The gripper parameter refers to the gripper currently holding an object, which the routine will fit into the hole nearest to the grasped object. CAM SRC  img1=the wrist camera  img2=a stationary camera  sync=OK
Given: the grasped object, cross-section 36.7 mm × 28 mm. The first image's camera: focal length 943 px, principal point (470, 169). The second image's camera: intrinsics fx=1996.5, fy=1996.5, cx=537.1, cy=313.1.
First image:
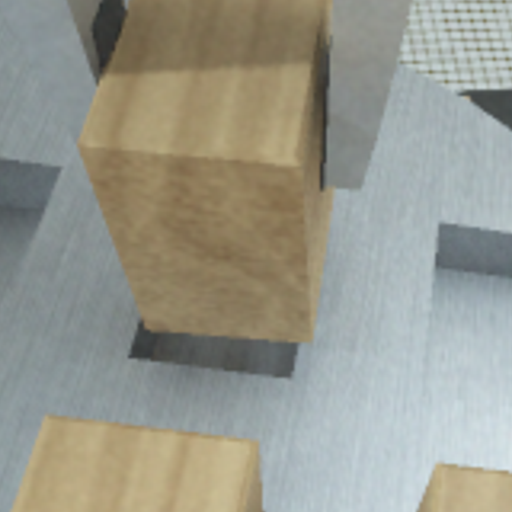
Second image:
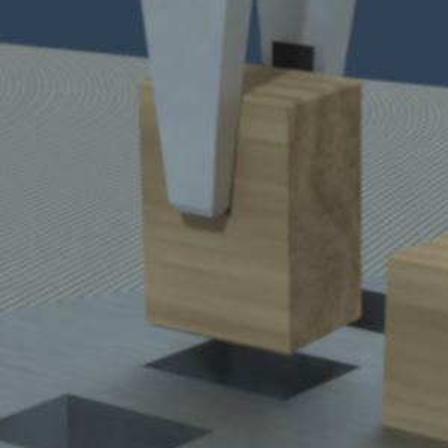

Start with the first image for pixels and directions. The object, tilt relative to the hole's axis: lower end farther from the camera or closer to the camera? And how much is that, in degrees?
0.8° closer
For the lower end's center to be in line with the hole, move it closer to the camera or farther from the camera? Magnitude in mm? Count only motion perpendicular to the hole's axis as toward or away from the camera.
1 mm closer
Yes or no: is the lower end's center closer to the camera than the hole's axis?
no
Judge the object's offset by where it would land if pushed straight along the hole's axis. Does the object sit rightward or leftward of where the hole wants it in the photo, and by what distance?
Rightward, 3 mm
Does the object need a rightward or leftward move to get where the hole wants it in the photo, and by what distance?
Leftward, 3 mm
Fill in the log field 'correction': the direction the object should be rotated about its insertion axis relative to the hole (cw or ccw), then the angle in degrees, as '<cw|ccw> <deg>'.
cw 1.8
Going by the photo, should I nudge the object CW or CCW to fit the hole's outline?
Nudge it 1.8° CW.
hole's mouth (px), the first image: (233, 276)
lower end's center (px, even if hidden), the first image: (249, 247)
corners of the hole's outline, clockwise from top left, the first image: (181, 184), (325, 205), (292, 379), (127, 357)
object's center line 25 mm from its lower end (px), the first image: (236, 167)
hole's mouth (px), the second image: (252, 366)
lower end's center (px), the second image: (254, 322)
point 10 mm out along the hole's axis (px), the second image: (253, 321)
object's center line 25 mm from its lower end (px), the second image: (252, 211)
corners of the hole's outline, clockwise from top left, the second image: (140, 365), (223, 334), (362, 366), (284, 400)
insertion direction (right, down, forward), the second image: [-0.05, 0.96, 0.28]
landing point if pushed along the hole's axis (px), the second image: (254, 361)
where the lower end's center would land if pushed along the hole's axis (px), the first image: (250, 271)
